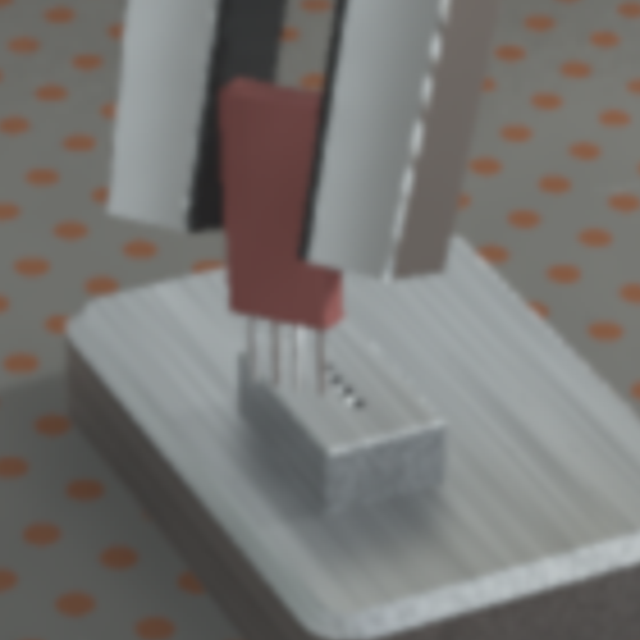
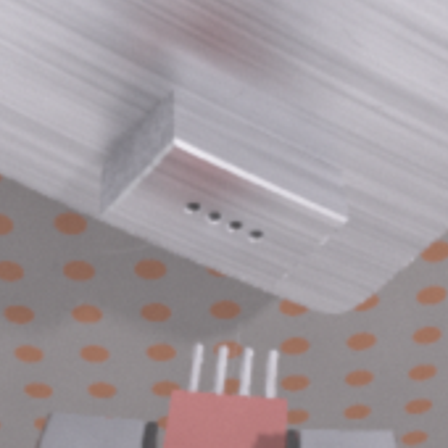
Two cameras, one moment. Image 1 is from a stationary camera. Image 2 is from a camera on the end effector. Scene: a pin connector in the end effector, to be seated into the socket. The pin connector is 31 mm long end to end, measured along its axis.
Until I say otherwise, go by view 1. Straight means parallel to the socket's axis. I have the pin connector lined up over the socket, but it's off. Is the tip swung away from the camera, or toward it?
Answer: Toward the camera.
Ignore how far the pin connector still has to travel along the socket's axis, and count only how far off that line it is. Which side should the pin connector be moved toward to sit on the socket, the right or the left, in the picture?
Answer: right
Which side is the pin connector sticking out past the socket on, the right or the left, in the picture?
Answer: left
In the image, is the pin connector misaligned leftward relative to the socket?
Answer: Yes
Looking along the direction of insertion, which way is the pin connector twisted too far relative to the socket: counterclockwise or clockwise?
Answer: counterclockwise
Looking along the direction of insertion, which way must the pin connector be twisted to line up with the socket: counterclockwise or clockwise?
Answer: clockwise
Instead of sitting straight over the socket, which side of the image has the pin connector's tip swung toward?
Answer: Right
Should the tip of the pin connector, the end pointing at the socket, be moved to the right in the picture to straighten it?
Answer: No
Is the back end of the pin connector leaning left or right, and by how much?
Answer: Left, 3°
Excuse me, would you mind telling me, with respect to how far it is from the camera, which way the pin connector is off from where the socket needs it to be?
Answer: Too near the camera
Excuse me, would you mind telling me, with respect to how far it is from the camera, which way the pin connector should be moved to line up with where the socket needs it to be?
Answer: Farther from the camera
